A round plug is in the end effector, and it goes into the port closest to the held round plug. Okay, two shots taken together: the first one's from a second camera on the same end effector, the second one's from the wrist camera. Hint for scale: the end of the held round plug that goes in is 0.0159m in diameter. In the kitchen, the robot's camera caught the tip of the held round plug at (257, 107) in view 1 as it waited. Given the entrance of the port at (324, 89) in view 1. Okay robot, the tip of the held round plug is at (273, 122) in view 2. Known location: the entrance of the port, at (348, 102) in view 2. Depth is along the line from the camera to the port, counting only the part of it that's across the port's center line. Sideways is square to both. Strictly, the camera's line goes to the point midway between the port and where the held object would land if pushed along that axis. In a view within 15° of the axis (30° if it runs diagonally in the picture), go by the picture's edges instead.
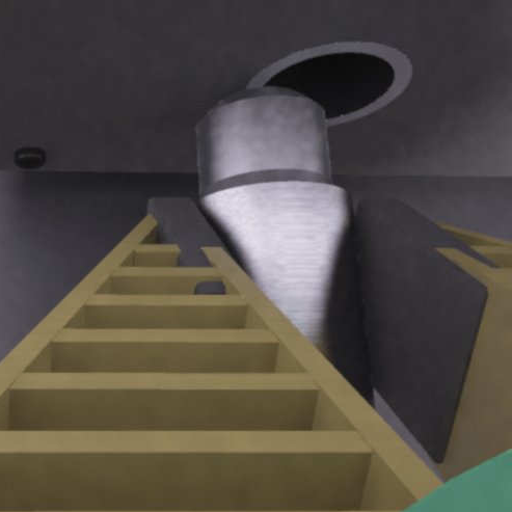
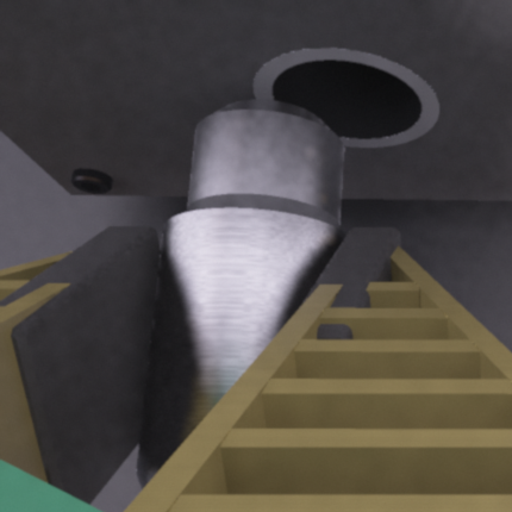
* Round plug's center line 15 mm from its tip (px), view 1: (266, 218)
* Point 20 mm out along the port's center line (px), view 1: (344, 233)
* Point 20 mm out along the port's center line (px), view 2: (332, 268)
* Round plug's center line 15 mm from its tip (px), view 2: (262, 249)
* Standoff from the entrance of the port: 0.20 cm
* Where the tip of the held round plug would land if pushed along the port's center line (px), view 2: (275, 107)
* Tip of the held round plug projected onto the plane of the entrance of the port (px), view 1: (256, 93)
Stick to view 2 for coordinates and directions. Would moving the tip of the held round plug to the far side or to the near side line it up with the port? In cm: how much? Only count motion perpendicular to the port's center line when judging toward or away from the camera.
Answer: Near side, 0.36 cm
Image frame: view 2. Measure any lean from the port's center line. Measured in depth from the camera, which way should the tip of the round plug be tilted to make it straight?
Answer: Away from the camera
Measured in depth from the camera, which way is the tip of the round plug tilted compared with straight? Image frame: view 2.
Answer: Toward the camera
